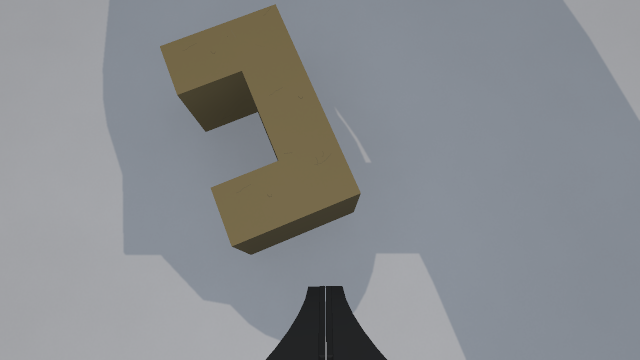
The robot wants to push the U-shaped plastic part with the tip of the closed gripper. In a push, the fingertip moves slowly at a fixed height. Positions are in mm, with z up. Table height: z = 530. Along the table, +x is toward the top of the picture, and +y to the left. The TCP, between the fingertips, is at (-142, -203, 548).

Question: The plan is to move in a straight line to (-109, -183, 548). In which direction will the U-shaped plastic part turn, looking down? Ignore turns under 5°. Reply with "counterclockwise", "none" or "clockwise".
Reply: clockwise

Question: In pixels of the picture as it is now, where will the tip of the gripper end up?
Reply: (266, 193)

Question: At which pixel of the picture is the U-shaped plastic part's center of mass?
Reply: (271, 131)
